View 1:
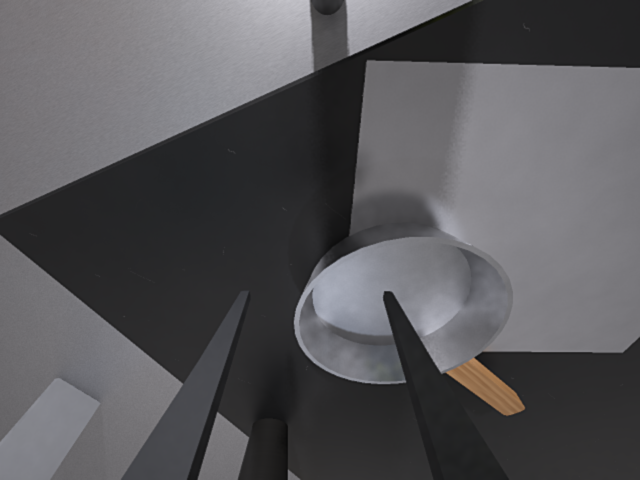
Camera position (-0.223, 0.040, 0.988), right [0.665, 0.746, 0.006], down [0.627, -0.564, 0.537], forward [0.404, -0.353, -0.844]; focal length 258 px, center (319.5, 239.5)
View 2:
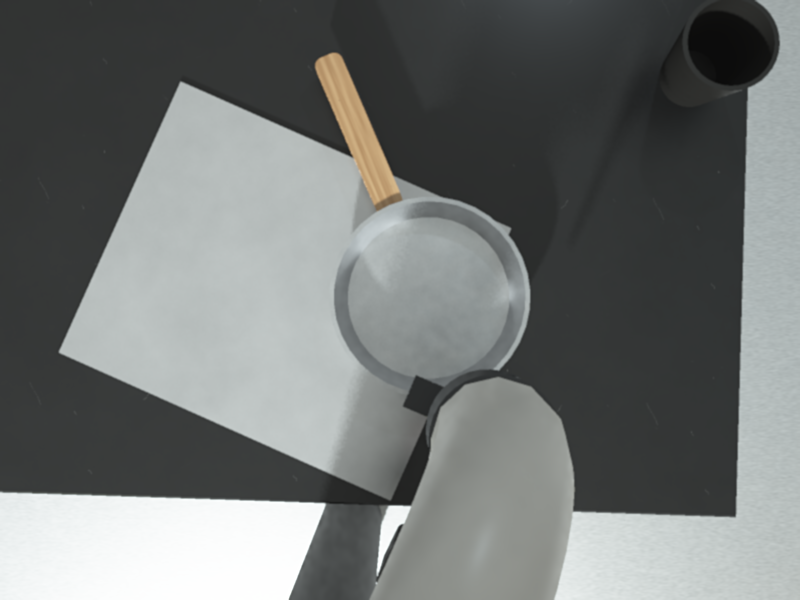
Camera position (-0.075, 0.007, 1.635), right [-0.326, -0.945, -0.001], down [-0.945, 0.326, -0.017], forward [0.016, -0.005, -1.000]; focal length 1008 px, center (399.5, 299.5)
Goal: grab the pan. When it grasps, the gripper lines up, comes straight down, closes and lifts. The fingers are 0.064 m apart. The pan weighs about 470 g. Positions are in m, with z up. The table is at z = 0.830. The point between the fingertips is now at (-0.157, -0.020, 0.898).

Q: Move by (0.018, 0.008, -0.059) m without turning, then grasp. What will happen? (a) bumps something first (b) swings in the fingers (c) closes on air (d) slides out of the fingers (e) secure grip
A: b

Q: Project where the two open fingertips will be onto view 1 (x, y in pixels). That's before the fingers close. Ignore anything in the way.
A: (296, 240) and (389, 241)

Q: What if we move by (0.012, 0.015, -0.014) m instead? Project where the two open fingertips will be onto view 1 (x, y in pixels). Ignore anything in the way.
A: (292, 274) and (414, 274)

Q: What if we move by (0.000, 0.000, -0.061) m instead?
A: (270, 230) and (364, 230)

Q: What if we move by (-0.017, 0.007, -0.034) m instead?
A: (247, 227) and (362, 228)

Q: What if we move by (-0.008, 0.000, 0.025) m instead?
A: (219, 329) and (385, 329)
